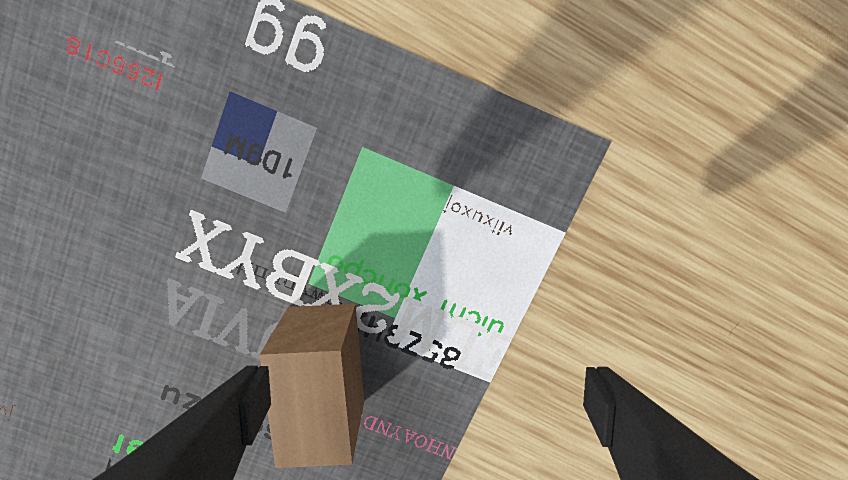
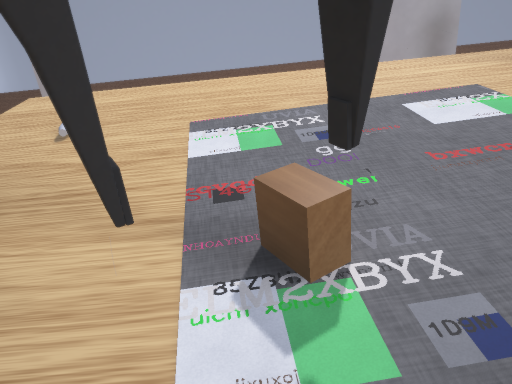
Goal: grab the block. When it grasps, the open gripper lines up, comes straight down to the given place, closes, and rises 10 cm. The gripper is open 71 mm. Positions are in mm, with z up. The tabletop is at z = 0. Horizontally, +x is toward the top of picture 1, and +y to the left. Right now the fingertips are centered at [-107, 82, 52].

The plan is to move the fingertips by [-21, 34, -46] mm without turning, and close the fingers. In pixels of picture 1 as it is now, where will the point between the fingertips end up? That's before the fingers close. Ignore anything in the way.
[318, 373]

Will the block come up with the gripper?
Yes.
